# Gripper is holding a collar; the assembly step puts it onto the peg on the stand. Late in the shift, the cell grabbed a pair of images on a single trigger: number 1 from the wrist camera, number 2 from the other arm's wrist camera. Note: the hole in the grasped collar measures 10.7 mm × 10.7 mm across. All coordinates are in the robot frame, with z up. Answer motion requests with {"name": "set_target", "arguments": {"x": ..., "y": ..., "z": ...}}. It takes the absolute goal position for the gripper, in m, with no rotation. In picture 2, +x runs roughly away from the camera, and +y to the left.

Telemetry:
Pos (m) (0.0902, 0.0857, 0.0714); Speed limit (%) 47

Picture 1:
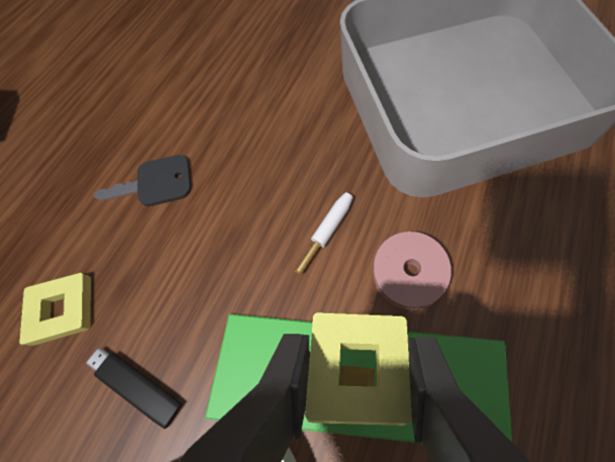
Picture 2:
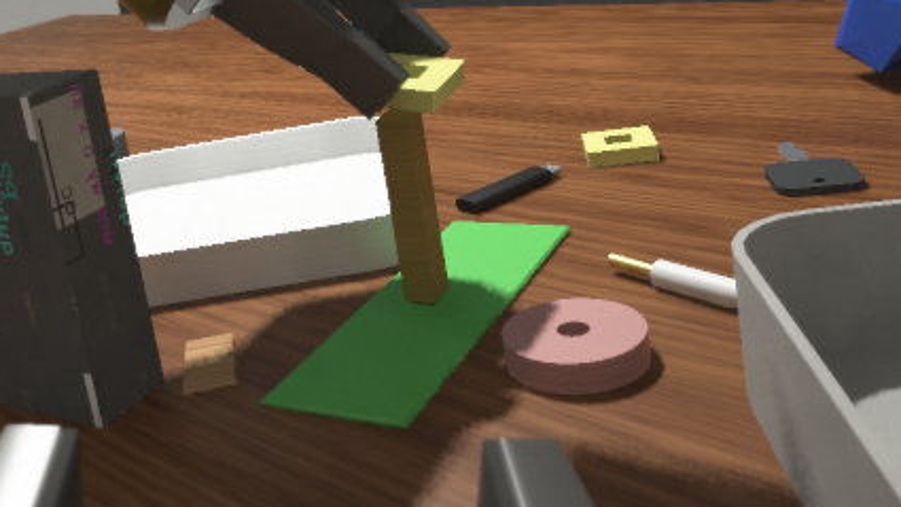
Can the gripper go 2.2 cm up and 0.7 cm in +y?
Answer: {"name": "set_target", "arguments": {"x": 0.0902, "y": 0.0927, "z": 0.0934}}
